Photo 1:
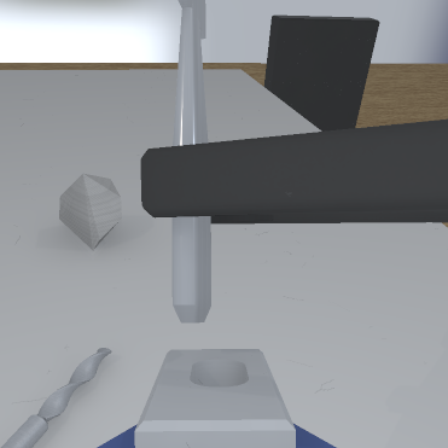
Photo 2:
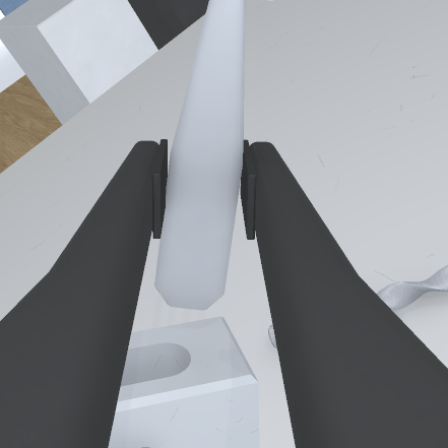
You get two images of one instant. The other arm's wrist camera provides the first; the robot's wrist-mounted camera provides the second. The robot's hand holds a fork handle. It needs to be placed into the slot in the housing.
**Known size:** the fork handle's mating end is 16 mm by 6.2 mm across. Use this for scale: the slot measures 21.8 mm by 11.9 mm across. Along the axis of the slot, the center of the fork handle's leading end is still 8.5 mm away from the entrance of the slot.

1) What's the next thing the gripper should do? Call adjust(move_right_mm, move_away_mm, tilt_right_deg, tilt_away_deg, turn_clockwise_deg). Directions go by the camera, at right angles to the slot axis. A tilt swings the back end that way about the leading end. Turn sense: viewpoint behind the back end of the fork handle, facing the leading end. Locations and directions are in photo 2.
adjust(-10.8, -8.0, -9, -2, -14)
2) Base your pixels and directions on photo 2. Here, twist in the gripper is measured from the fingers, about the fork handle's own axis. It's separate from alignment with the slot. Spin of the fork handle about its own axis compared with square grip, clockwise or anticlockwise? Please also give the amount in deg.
Anticlockwise, 1 degree
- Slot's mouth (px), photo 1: [219, 371]
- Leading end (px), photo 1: [192, 322]
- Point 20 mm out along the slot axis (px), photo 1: [218, 277]
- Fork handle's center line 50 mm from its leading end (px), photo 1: [191, 106]
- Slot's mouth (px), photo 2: [141, 363]
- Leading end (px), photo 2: [187, 304]
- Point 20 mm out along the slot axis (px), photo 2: [136, 279]
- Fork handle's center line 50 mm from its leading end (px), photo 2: [215, 90]
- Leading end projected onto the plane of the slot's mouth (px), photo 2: [188, 337]
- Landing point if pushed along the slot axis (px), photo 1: [193, 358]
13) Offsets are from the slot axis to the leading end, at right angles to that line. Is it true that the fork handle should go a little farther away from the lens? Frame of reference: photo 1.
No
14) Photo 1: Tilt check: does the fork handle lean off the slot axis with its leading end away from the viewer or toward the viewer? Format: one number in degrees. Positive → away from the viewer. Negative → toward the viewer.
-9
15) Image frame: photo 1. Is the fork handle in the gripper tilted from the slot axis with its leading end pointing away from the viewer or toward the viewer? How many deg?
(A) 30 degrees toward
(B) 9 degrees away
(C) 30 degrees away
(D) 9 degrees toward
D
